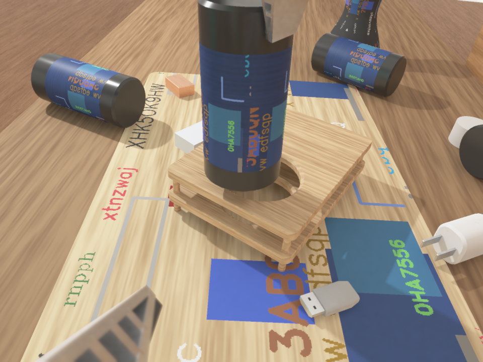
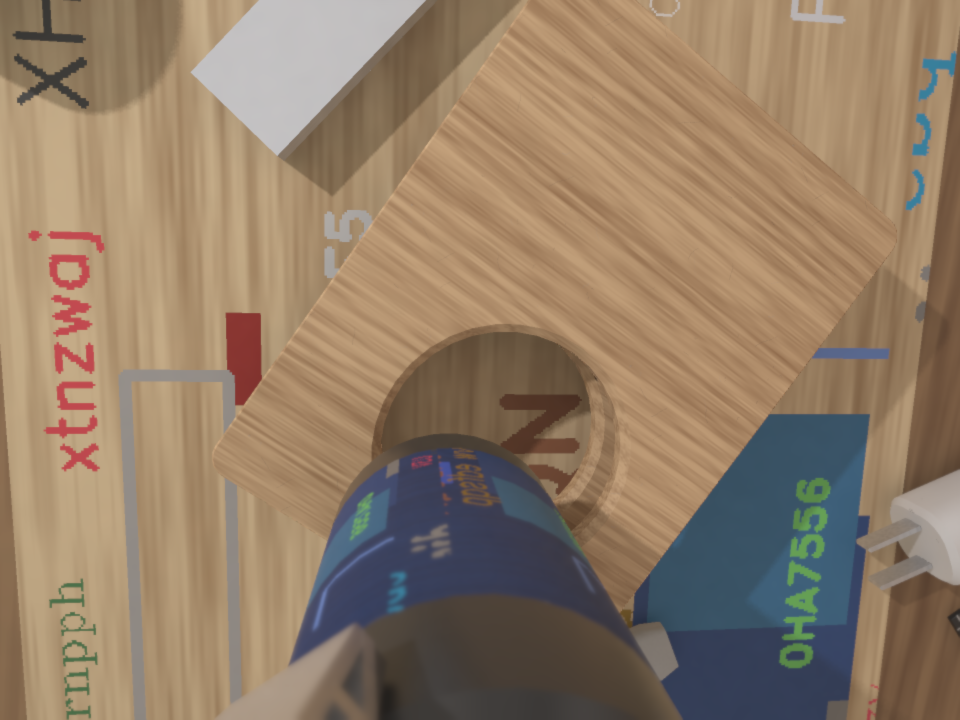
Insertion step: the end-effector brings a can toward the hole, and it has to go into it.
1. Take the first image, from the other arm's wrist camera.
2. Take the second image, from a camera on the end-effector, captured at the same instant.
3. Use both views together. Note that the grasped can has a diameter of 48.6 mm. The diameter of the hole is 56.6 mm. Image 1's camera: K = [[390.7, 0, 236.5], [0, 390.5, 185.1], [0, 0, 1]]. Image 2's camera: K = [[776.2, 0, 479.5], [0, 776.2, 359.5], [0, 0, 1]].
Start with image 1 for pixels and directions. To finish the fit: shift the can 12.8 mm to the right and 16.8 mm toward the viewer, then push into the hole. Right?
No. That move goes the wrong way. Swing the can's rear end 3° to the right and 2° toward the viewer, pivoting on its leading end. Shift the can 12.8 mm to the right and 16.8 mm away from the viewer. Then push it straight in.
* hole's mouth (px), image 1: (260, 172)
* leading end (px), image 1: (241, 170)
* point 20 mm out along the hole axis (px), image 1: (264, 148)
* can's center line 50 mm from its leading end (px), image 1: (244, 98)
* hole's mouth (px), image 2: (503, 454)
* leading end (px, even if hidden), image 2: (446, 541)
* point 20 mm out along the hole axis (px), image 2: (519, 482)
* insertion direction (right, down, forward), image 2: [-0.13, -0.16, 0.98]
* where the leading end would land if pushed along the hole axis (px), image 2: (441, 520)
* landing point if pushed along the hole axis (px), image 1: (240, 185)

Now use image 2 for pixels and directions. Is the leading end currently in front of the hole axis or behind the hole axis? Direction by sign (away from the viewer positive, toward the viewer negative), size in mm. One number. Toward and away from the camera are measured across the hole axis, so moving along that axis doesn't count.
9.6

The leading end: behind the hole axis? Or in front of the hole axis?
behind
